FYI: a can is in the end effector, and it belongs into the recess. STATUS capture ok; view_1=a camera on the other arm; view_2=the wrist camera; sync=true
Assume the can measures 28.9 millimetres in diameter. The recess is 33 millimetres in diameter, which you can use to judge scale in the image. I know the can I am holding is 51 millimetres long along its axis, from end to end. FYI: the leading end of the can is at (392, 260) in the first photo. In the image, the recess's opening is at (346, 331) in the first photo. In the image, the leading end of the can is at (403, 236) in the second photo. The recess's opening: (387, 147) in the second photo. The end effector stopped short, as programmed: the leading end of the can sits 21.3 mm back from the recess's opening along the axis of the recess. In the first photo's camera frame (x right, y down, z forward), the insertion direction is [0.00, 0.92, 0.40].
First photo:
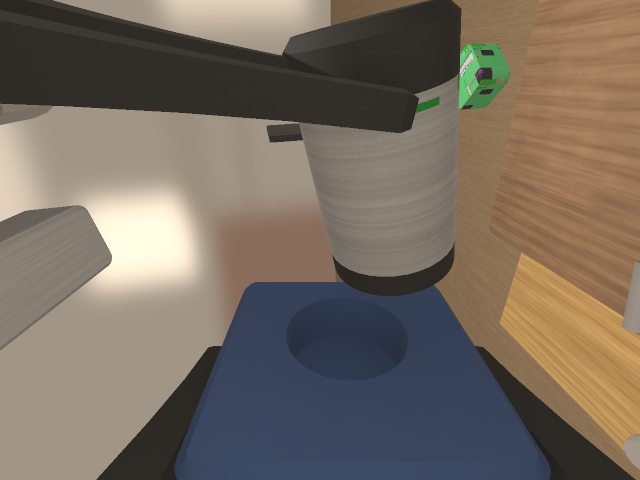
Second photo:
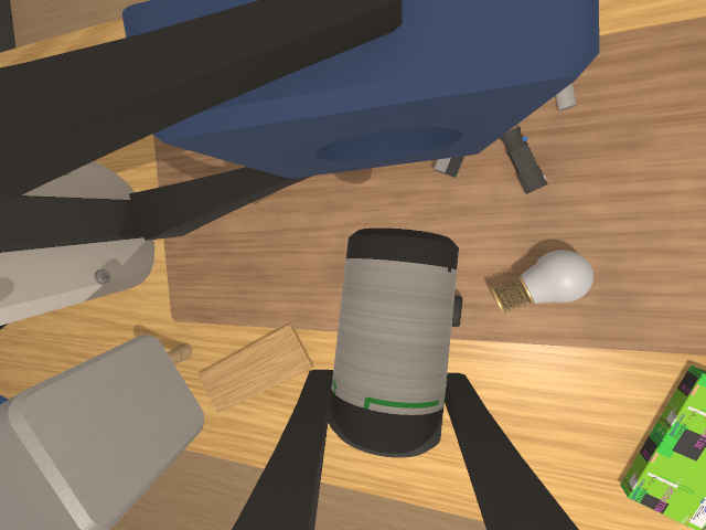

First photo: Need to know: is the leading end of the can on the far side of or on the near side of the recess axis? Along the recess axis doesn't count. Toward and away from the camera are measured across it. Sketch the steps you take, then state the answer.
The first photo: leading end at (392, 260), recess at (346, 331)
The second photo: leading end at (403, 236), recess at (387, 147)
Let g be the gap along the axis, d the offset away from the first photo's camera, and s the offset to the right in the first photo
s ≈ 10.5 mm
In the first photo it looks 18.2 mm out along the axis: 0.77 g + 0.64 d - 0.05 s = 18.2
In the second photo it looks 2.0 mm across the axis (right is positive): 0.99 d - 0.15 s = 2.0
Solving: g = 21.3 mm, d = 3.6 mm
Answer: Far side

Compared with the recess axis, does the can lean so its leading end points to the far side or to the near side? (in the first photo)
Far side

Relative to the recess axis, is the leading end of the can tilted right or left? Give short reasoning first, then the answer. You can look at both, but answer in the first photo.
Leading end at (392, 260)
50 mm back along its center line: (365, 25)
If it were straight, that would be at (416, 23)
The difference has a component of 51.6 px left
At about 5.8 px/mm, that's 51.6 / 5.8 = 8.9 mm
Its tail end leans asin(8.9 / 50) = 10° that way, so its leading end points right
Answer: Right
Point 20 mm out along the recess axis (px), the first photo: (348, 267)
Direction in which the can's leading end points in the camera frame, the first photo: [0.21, 0.80, 0.55]
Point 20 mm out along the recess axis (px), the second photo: (395, 235)
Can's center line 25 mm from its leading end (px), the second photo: (393, 331)
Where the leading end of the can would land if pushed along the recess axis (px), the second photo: (395, 154)
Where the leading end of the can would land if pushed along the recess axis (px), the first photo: (385, 327)
